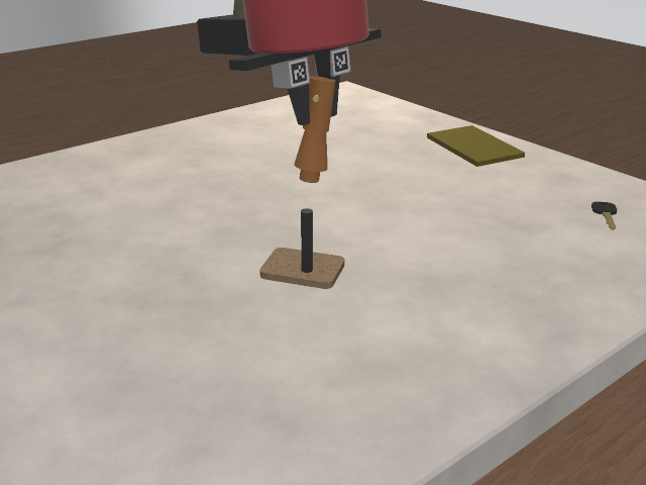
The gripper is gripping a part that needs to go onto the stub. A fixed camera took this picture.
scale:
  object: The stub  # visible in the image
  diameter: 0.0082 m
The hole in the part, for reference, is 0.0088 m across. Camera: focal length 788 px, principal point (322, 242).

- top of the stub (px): (306, 210)
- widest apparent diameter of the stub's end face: 12 px
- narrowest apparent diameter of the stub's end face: 5 px
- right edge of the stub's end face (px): (312, 210)
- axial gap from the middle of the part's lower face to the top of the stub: 23.8 mm
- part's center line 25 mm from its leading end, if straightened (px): (309, 145)
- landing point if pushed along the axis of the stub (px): (309, 211)
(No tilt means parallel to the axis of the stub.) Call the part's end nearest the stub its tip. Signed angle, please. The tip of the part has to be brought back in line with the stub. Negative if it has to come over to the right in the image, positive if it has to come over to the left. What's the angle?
-7°
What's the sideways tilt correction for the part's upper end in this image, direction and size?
Left, 7°
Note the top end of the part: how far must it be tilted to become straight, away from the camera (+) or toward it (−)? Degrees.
-7°
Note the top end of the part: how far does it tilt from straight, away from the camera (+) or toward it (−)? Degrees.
7°
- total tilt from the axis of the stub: 10°
